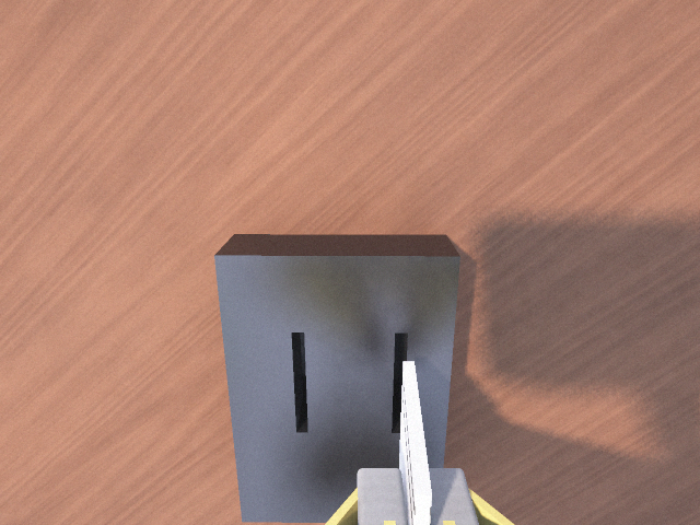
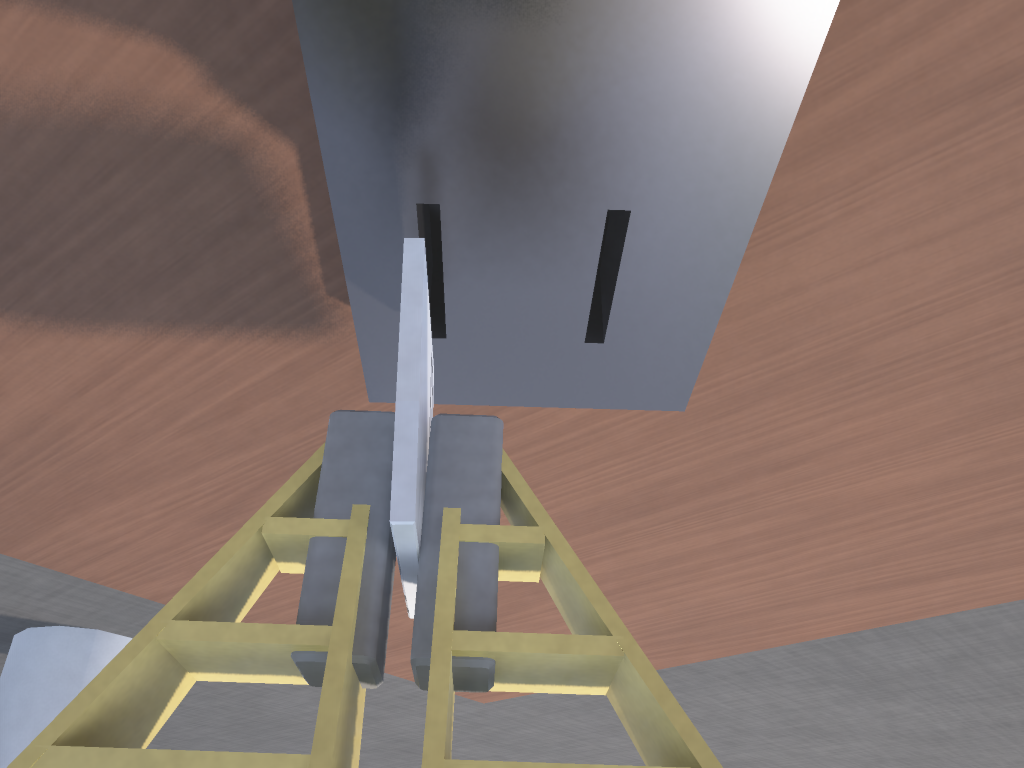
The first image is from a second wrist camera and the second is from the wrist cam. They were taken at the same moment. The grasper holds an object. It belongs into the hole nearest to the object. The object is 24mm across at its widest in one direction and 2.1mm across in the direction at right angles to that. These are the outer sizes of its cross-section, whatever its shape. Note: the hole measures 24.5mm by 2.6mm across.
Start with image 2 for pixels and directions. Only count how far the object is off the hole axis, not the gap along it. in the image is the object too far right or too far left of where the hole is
too far left

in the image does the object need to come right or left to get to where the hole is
right

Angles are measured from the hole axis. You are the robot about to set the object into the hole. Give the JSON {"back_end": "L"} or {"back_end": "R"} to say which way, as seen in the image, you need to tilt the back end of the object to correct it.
{"back_end": "L"}

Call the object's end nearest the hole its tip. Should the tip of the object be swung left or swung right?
It should be swung right.

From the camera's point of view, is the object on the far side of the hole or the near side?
The near side
